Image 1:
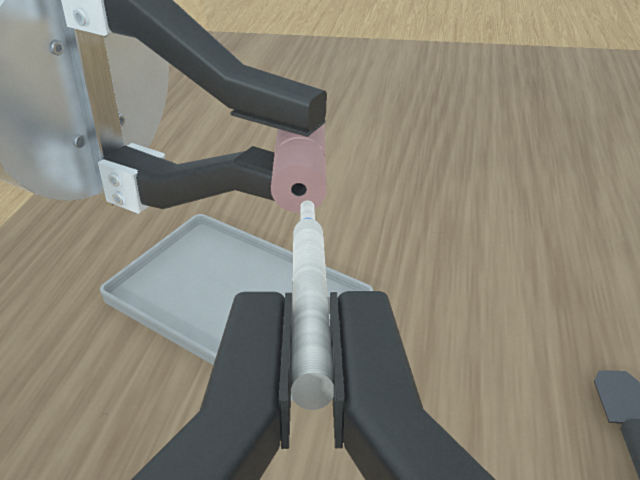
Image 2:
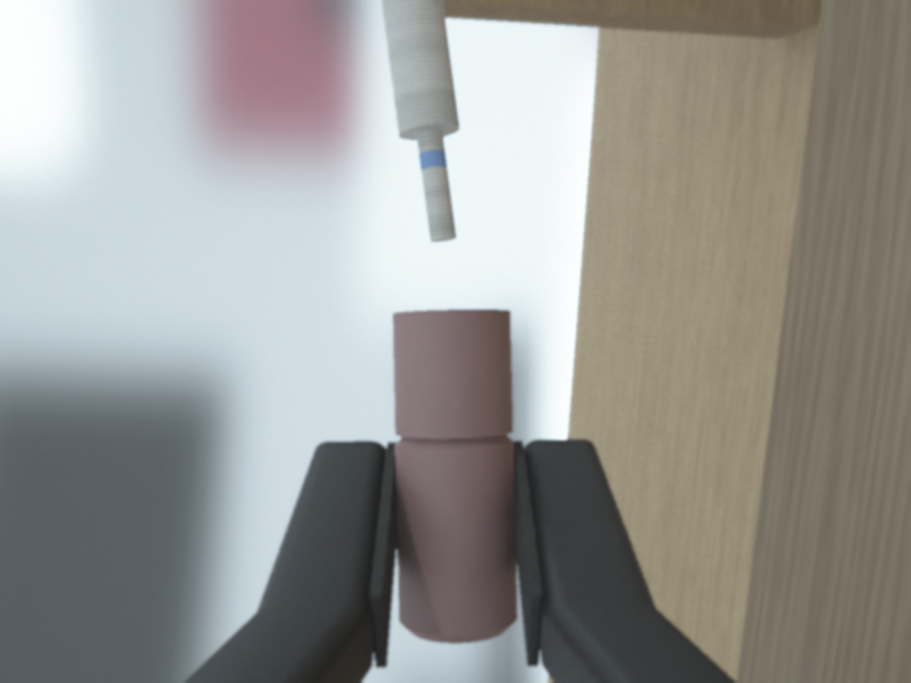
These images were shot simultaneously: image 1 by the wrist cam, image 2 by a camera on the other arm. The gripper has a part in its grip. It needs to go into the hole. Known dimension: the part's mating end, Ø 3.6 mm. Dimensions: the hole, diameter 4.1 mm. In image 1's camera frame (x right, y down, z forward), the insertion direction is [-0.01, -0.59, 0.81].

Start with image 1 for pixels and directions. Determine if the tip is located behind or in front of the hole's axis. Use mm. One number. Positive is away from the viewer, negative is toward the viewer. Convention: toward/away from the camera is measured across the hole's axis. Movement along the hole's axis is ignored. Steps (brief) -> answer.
Image 1: tip at [307, 206], hole at [298, 189]
Image 2: tip at [443, 240], hole at [451, 312]
Let g be the gap along the axis, d the offset away from image 1's camera, and s the offset to the right in image 1
s ≈ 2.4 mm
In image 1 it looks 4.2 mm out along the axis: 0.52 g + 0.85 d - 0.01 s = 4.2
In image 2 it looks 9.4 mm out along the axis: 1.0 g - 0.05 s = 9.4
Solving: g = 9.5 mm, d = -0.9 mm
Answer: -0.9
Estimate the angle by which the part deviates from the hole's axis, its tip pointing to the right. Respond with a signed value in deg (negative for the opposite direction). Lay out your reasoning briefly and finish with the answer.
Tip at [307, 206]
50 mm back along its center line: [311, 331]
If it were straight, that would be at [305, 352]
The difference has a component of 4.8 px to the right
At about 5.42 px/mm, that's 4.8 / 5.42 = 0.9 mm
Its tail end leans asin(0.9 / 50) = 1° that way, so its tip points to the left
Answer: -1
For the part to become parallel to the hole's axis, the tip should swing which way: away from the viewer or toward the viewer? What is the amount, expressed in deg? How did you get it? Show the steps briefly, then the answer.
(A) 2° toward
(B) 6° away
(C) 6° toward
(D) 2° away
Tip at [307, 206]
50 mm back along its center line: [311, 331]
If it were straight, that would be at [305, 352]
The difference has a component of 20.8 px toward the viewer
At about 3.81 px/mm, that's 20.8 / 3.81 = 5.5 mm
Its tail end leans asin(5.5 / 50) = 6° that way, so its tip points away from the viewer
Answer: C
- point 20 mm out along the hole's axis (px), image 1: [297, 233]
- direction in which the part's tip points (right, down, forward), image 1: [-0.03, -0.50, 0.87]
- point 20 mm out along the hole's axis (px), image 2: [448, 155]
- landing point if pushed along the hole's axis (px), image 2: [445, 313]
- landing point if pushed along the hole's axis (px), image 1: [307, 187]
